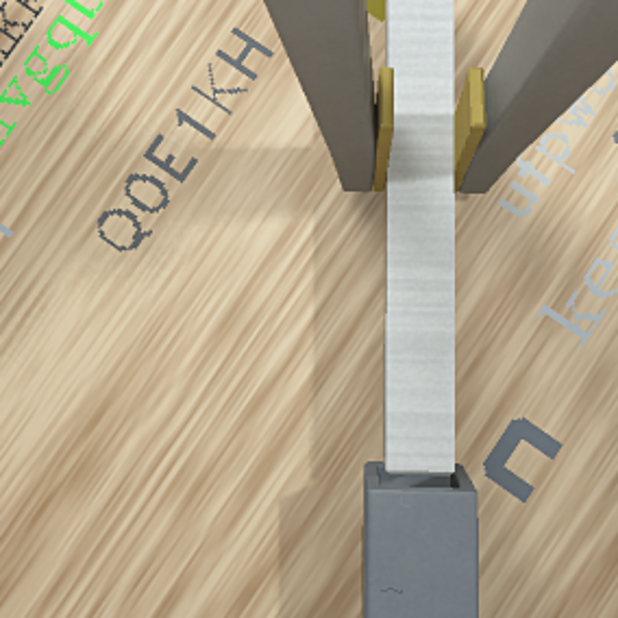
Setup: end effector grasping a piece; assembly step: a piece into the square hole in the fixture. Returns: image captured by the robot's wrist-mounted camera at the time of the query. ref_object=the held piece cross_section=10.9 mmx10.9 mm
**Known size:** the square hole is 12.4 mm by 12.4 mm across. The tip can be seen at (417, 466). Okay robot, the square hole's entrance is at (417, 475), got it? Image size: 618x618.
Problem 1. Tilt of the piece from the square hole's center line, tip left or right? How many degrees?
0°

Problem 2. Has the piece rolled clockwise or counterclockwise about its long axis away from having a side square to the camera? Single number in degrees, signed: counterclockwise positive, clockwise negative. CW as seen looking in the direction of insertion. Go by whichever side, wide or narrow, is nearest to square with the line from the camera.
5

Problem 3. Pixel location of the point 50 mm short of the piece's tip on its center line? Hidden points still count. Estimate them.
(417, 166)

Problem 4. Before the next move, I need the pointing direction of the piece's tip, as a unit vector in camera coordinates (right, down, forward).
[-0.01, 1.00, -0.09]

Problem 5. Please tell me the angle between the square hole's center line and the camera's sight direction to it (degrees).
75°

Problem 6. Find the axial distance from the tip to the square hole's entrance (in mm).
1 mm

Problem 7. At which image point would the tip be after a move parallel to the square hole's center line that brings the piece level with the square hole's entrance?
(417, 475)

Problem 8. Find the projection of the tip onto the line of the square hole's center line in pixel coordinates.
(417, 466)
